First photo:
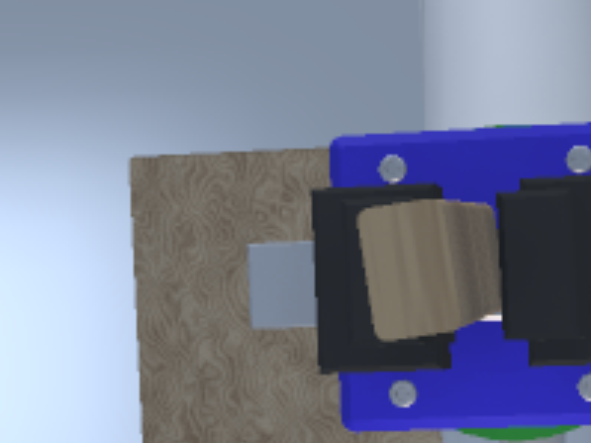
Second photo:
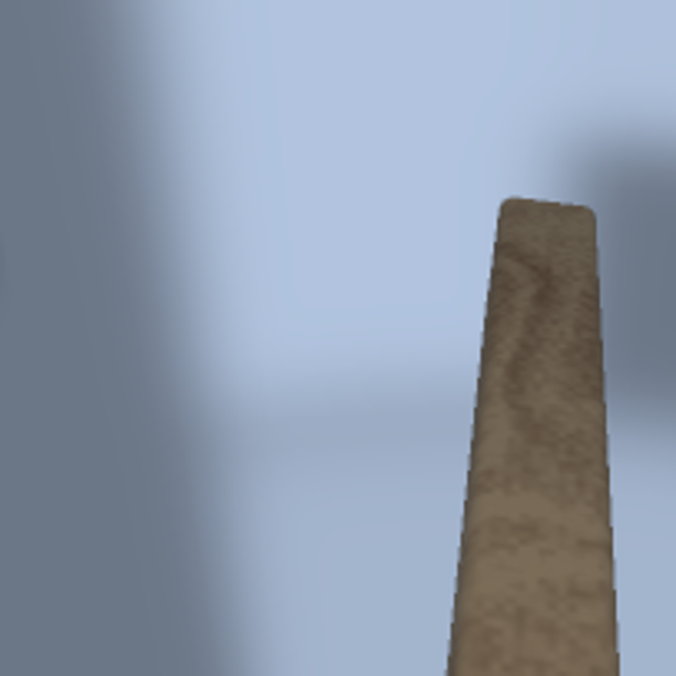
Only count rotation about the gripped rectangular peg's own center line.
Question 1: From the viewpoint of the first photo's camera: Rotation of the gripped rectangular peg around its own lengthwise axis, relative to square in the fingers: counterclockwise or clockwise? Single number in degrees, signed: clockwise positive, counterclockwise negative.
-6.1

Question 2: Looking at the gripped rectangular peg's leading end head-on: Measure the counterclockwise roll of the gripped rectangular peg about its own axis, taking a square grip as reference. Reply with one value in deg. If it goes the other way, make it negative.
+6.1

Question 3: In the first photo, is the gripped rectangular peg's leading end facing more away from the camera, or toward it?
toward

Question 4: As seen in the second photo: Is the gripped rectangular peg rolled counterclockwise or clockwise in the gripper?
clockwise
